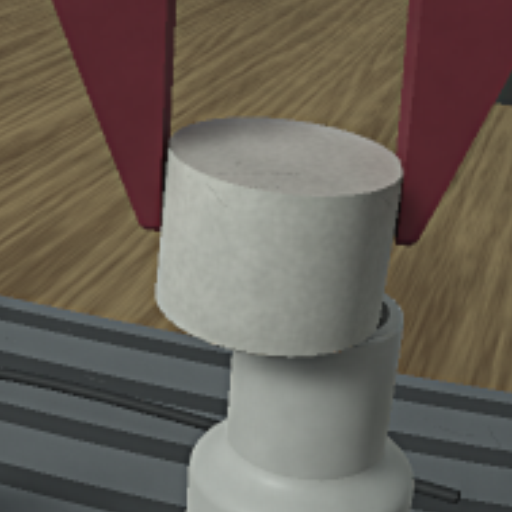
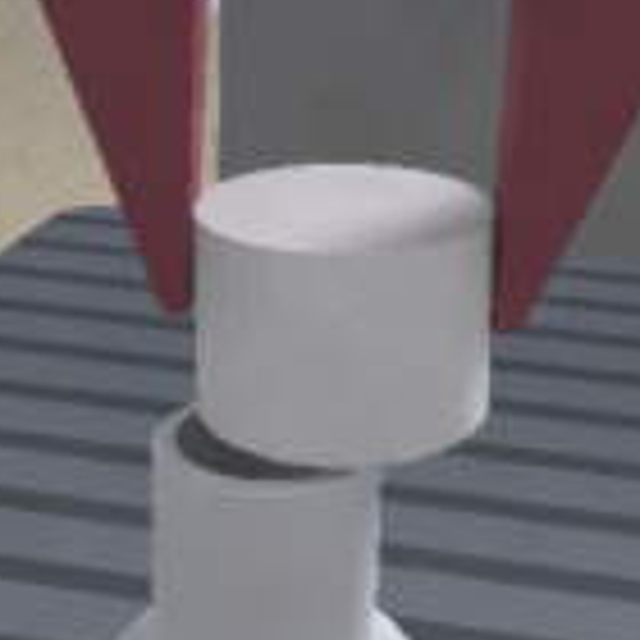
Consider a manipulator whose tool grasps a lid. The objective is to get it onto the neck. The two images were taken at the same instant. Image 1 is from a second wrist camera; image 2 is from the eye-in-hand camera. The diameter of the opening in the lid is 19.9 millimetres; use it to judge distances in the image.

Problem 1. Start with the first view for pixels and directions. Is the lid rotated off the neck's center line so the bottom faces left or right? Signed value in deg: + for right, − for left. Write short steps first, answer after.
Bottom at [267, 304]
10 mm back along its center line: [278, 220]
If it were straight, that would be at [275, 219]
The difference has a component of 2.7 px right
At about 9.52 px/mm, that's 2.7 / 9.52 = 0.3 mm
Its top leans asin(0.3 / 10) = 2° that way, so its bottom points left
Final answer: -2
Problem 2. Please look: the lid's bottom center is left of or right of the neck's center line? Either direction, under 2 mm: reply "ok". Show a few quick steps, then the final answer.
Bottom at [267, 304], neck at [321, 306]
Gap along the axis ≈ 1.4 mm
Pushed straight on, it lands at [266, 316]
Its miss has a component of 53.2 px left
Scale that way ≈ 9.08 px/mm
Offset = 53.2 / 9.08 = 5.9 mm
Final answer: Left
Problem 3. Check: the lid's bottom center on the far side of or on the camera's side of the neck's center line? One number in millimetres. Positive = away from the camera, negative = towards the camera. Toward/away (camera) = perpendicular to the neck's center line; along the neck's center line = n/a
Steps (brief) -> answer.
The first view: bottom at [267, 304], neck at [321, 306]
The second view: bottom at [342, 403], neck at [268, 436]
Let g be the gap along the axis, d the offset away from the first view's camera, and s the offset to the right in the first view
s ≈ -5.9 mm
In the first view it looks -0.5 mm out along the axis: 0.9 g + 0.43 d + 0.01 s = -0.5
In the second view it looks 2.8 mm out along the axis: 0.9 g - 0.44 d + 0.04 s = 2.8
Solving: g = 1.4 mm, d = -4.0 mm
Final answer: -4.0
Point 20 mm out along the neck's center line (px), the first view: [339, 137]
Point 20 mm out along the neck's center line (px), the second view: [273, 204]
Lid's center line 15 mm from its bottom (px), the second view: [343, 234]
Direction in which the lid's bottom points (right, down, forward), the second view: [-0.01, 0.96, 0.27]
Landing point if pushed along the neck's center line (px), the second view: [342, 418]
